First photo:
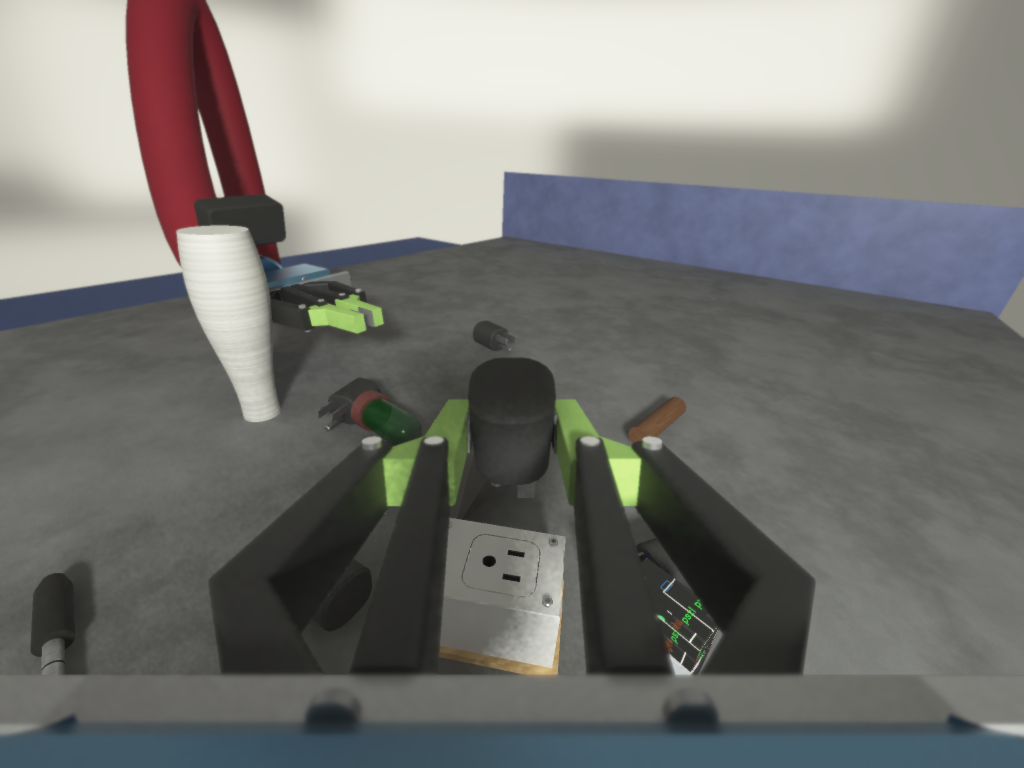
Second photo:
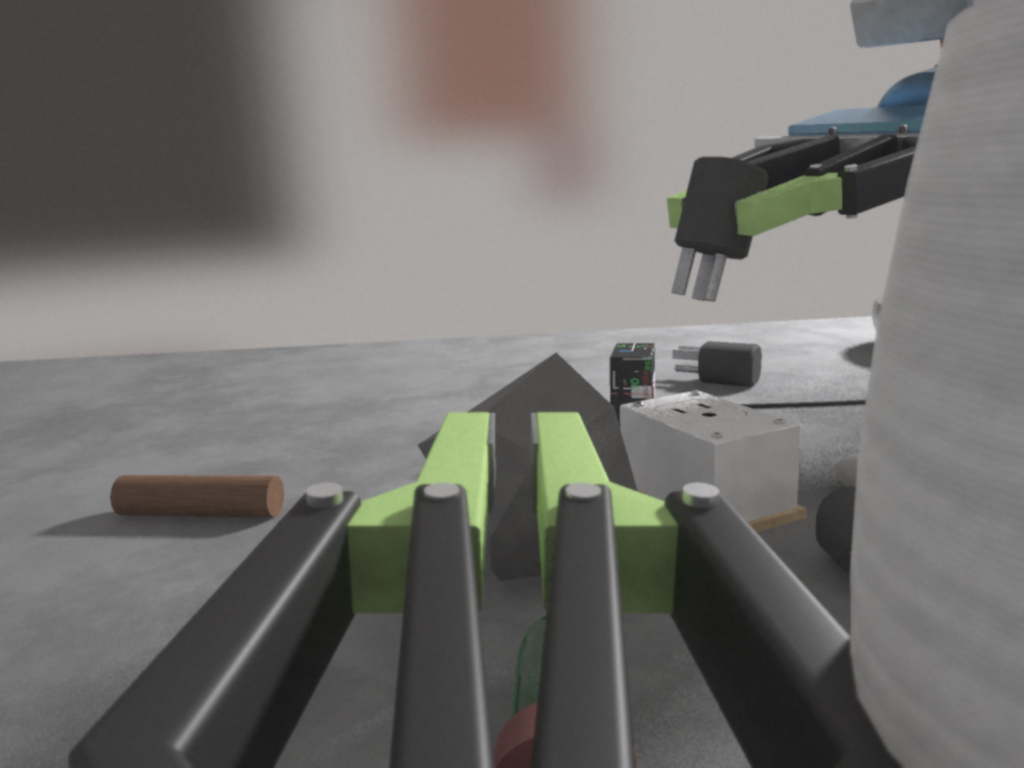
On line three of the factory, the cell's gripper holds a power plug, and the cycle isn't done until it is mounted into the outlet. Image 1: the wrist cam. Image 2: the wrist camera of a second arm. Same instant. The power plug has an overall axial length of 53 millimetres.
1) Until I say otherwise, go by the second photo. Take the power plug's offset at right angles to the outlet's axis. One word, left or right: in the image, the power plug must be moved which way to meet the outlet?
right

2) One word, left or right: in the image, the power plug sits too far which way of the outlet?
left

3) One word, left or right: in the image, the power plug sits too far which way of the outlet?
left

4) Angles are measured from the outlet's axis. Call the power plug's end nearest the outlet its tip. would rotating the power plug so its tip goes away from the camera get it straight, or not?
yes

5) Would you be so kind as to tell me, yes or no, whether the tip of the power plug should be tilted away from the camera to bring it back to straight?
Yes

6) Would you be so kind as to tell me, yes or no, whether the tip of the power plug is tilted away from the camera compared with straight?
No

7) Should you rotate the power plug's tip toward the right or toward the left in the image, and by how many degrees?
Toward the right, 13°

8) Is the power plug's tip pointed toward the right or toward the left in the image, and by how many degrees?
Toward the left, 13°

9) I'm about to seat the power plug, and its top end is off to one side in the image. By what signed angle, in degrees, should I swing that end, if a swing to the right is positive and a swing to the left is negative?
-13°

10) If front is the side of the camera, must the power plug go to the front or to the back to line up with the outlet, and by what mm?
To the front, 1.5 mm.

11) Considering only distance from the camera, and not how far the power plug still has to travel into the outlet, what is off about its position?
It is too far from the camera

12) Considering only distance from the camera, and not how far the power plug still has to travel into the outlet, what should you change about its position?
Move it closer to the camera
